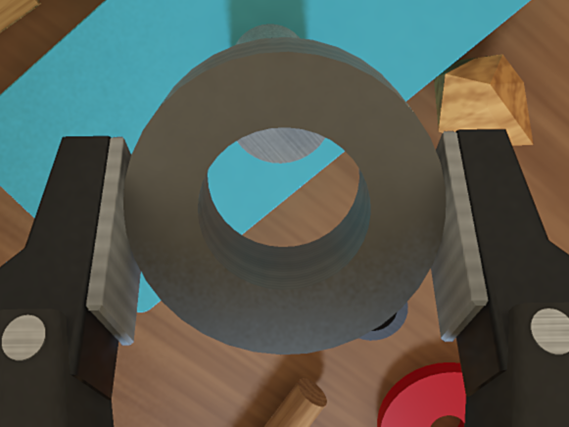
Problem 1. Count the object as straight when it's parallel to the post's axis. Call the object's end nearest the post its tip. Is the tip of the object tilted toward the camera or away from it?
away

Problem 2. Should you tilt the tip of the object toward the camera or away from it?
toward

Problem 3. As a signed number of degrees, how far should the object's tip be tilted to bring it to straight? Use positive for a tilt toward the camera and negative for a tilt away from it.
+2°

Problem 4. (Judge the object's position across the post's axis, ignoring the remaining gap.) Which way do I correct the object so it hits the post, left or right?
right

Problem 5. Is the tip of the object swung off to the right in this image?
Yes.

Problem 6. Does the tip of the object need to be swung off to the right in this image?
No.
